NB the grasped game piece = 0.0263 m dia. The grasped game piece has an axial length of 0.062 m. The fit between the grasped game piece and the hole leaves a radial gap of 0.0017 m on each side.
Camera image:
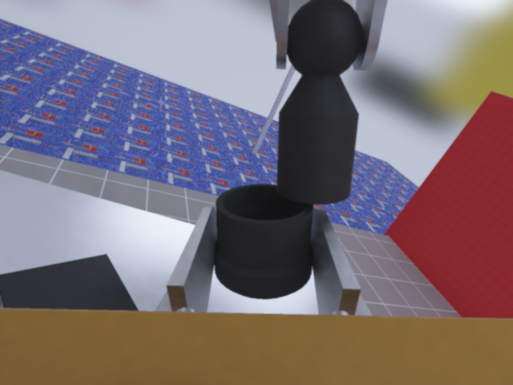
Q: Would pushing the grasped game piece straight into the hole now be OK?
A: Not yet. Swing the grasped game piece's rear end 2.9 deg to the near side, pivoting on its leading end. Shift the grasped game piece 17.1 mm left and 5.4 mm to the near side. Then push it straight in.
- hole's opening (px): [264, 201]
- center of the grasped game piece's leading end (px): [312, 191]
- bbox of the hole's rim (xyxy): [222, 186, 306, 220]
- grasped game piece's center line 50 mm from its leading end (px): [323, 40]
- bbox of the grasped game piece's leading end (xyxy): [278, 181, 348, 204]
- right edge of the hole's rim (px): [306, 203]
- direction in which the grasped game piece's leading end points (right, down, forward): [-0.01, 0.94, 0.33]
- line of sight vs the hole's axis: 66.2 deg
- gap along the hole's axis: 2.4 mm
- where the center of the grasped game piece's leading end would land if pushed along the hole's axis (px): [312, 198]
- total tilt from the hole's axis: 3.0 deg
